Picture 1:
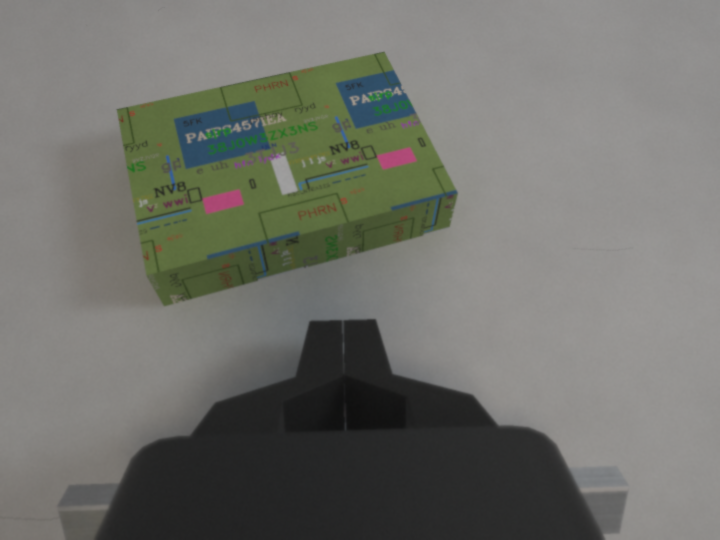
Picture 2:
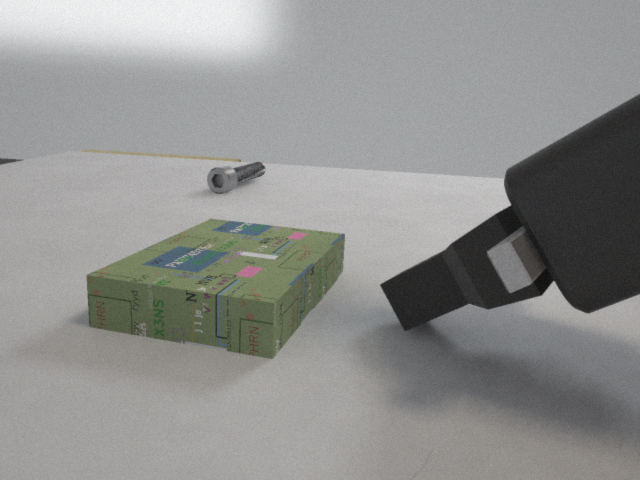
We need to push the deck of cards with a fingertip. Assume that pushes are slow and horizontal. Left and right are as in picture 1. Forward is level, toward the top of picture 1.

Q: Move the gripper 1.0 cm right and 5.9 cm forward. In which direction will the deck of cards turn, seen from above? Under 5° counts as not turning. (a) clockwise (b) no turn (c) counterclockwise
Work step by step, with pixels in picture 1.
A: The push goes from (343, 350) to (379, 170).
In picture 1, it goes mostly up.
The center of mass is at (283, 168).
The push's line passes right of the center of mass.
Pushing up, right of the center of mass, turns it counterclockwise.
Answer: c

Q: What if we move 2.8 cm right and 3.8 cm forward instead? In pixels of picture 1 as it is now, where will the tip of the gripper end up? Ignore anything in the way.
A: (444, 226)

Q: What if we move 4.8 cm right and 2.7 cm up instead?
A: (562, 302)
